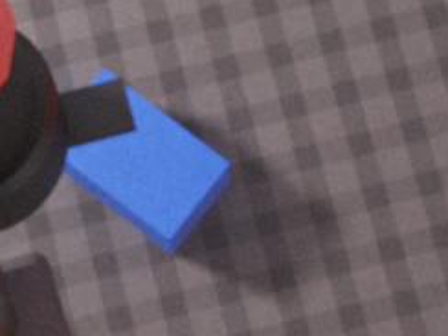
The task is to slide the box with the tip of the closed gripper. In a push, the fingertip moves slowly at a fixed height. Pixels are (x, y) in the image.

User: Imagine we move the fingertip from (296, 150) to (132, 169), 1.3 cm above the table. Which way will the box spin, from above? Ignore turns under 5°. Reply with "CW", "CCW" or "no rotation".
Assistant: CW
